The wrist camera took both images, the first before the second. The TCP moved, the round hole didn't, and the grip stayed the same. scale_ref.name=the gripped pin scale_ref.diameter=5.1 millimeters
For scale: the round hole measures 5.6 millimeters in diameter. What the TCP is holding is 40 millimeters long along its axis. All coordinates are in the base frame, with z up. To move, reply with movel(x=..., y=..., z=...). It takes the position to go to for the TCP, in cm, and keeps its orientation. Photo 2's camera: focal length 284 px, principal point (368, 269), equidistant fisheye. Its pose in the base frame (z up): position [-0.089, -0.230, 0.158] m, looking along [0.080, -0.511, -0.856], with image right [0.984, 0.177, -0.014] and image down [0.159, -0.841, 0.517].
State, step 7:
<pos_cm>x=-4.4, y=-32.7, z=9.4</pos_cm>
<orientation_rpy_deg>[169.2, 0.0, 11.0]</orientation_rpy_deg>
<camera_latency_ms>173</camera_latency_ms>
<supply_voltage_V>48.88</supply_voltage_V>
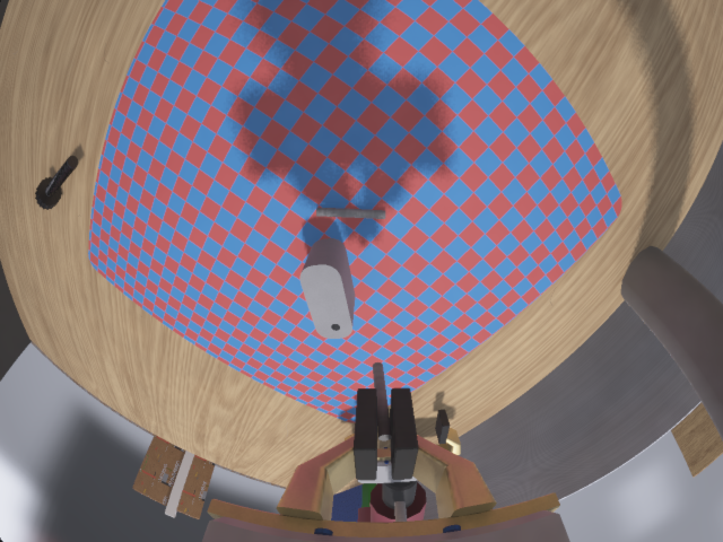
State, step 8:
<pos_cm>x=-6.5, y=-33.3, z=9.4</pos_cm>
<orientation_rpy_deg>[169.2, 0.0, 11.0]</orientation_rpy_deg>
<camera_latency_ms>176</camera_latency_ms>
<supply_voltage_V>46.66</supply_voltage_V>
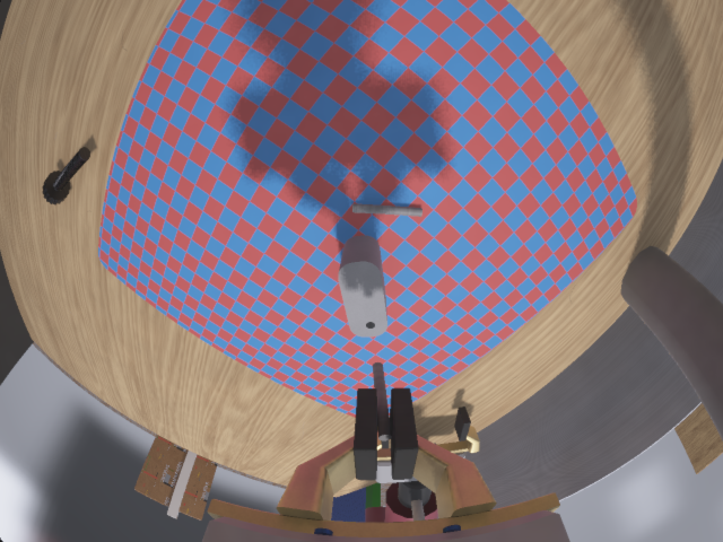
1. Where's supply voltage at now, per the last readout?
46.66 V

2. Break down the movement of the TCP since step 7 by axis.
x=-2.1, y=-0.6, z=0.0
